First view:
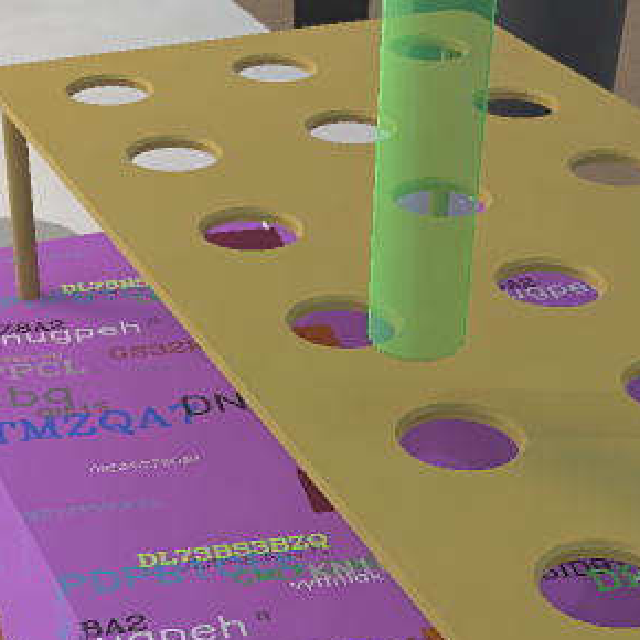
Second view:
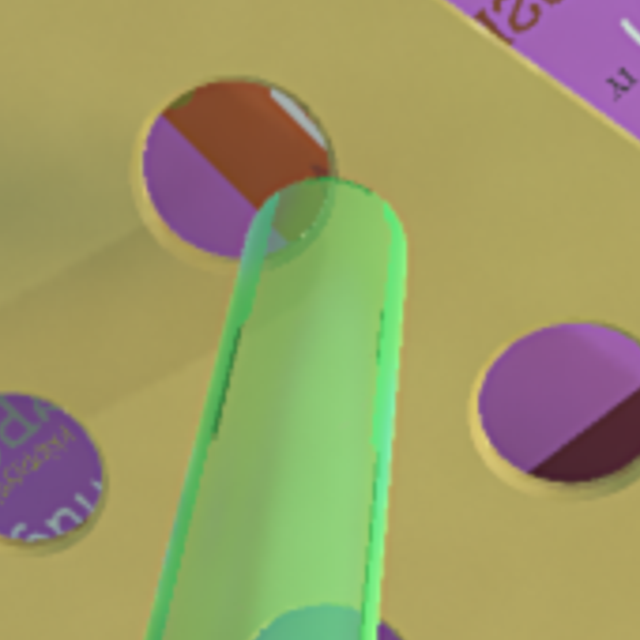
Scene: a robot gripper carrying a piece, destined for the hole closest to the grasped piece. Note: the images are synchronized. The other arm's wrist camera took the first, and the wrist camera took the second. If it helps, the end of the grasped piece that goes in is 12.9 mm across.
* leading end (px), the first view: (416, 342)
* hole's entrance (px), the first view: (460, 435)
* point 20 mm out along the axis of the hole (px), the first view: (476, 295)
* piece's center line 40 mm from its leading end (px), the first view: (437, 24)
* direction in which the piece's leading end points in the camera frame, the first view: [0.01, 0.77, 0.64]
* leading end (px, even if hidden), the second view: (326, 250)
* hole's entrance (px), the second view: (233, 177)
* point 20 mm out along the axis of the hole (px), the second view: (201, 267)
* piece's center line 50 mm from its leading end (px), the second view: (273, 564)
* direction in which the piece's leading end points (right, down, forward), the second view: [0.15, -0.51, 0.84]
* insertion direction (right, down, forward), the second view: [0.18, -0.51, 0.84]
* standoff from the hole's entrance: 10.3 mm
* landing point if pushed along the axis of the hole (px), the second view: (336, 204)
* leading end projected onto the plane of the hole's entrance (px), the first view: (410, 410)

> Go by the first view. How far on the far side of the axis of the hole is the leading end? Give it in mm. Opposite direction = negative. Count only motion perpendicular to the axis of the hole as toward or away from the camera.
5.5

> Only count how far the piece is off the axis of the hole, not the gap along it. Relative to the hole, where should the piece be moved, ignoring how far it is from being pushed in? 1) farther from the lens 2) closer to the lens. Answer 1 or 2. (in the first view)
2

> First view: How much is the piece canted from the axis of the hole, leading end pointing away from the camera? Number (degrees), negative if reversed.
-1

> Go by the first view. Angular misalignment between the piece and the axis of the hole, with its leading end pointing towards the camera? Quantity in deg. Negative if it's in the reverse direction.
1

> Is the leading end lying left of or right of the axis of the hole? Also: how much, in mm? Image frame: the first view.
left, 7.1 mm

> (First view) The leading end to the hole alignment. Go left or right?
right

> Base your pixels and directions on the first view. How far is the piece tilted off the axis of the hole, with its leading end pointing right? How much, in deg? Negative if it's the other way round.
1
